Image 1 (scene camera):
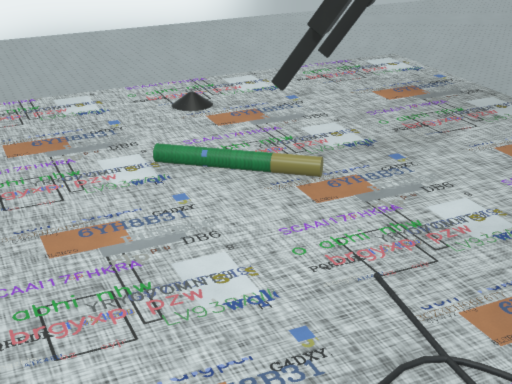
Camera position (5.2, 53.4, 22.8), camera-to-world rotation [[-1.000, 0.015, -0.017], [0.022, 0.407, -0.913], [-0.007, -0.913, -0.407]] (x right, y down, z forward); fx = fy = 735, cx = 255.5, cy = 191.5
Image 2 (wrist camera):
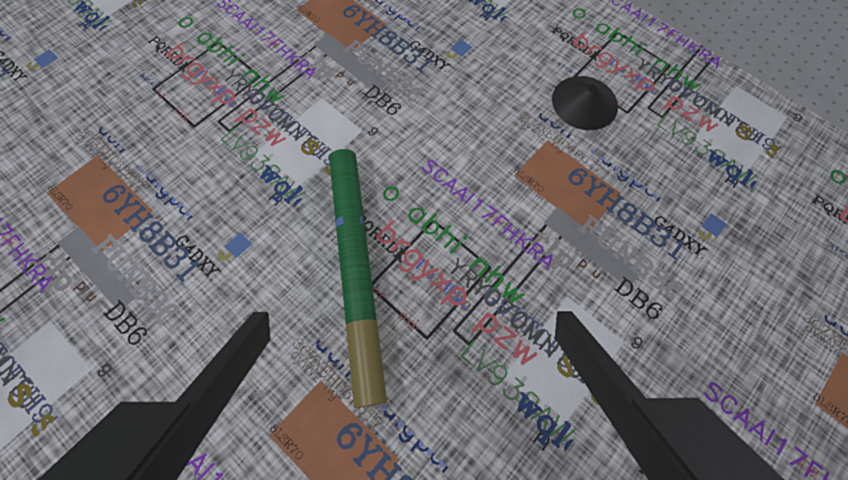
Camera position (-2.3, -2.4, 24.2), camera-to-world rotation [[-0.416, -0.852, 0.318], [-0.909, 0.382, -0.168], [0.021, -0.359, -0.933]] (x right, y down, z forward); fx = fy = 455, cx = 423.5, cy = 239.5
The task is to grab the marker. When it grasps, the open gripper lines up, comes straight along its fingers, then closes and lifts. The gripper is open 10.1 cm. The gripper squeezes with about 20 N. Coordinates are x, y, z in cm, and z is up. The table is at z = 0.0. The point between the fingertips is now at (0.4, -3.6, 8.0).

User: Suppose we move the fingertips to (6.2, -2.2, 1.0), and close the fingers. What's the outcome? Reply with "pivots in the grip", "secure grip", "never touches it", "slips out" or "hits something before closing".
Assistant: secure grip

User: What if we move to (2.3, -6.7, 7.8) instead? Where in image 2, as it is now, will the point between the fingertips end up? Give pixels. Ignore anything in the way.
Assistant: (465, 249)

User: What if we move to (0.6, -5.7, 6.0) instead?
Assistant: (459, 309)
